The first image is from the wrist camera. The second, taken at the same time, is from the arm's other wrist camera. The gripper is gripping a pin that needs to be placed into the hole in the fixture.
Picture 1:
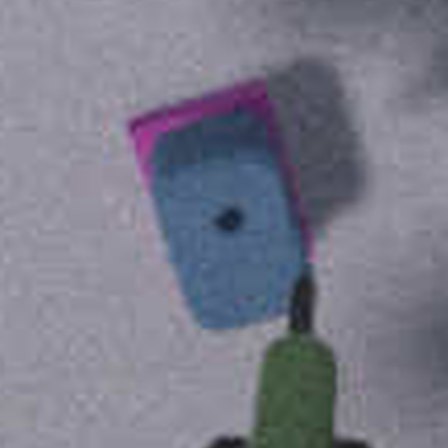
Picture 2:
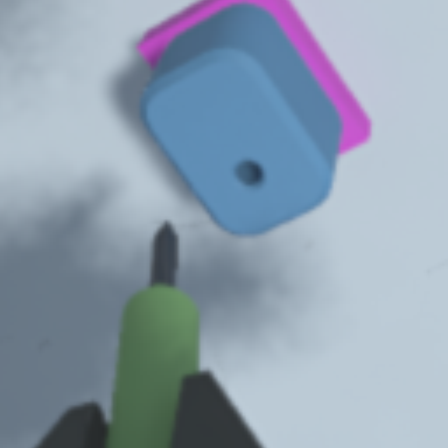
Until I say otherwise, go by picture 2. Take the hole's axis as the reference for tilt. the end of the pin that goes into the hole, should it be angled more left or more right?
right

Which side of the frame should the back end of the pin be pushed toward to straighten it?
Left

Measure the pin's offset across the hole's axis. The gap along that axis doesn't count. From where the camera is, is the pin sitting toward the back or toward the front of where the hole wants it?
back

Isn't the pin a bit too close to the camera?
No

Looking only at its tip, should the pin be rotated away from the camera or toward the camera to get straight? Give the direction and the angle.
Toward the camera, 6°

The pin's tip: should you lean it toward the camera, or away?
toward

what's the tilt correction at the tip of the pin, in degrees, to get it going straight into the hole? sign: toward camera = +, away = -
+6°

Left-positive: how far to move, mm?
-7.9 mm
